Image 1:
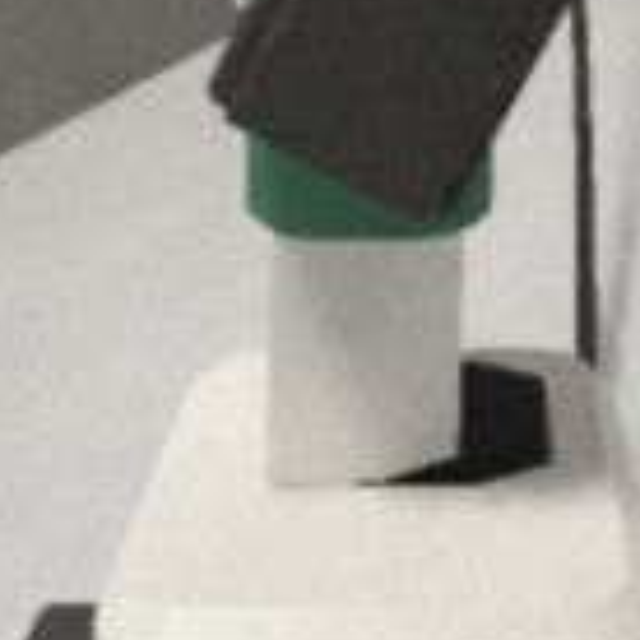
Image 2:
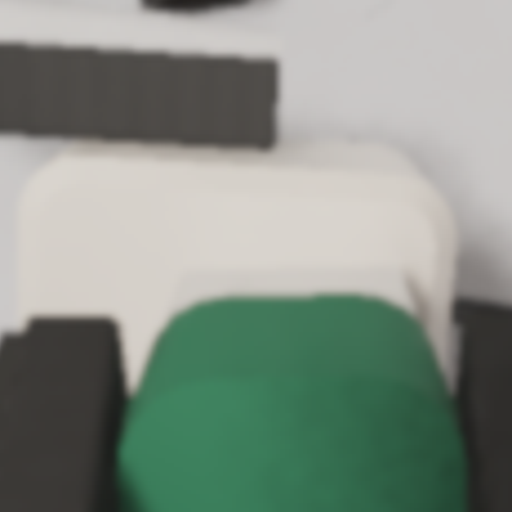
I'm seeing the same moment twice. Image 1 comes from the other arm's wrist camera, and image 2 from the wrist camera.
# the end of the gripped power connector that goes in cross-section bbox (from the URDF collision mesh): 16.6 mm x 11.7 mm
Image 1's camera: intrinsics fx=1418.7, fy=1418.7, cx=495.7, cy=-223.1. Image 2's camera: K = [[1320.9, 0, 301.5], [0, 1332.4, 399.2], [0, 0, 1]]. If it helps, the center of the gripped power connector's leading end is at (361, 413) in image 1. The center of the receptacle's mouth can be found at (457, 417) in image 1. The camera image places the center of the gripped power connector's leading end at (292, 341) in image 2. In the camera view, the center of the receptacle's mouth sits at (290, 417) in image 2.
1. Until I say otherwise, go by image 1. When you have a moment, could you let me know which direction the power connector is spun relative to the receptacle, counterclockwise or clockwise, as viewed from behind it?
Counterclockwise
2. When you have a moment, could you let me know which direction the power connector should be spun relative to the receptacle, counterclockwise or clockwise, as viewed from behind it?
Clockwise
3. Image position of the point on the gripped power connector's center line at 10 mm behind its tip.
(366, 265)
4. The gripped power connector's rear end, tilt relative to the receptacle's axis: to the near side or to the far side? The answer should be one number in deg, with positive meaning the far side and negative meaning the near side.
-1
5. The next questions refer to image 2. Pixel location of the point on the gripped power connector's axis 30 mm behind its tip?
(292, 489)
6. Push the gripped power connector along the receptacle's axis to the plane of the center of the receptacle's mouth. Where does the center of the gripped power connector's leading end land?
(292, 339)
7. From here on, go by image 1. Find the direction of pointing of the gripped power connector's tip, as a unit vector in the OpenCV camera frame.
[-0.03, 1.00, 0.05]
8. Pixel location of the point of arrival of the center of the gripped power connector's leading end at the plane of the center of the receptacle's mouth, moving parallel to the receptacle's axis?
(361, 419)
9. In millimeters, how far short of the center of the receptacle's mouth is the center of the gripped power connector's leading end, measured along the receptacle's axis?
0 mm
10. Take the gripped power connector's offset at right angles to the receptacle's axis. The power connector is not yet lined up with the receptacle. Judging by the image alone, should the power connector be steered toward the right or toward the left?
Toward the right
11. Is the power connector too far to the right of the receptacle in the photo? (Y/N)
N
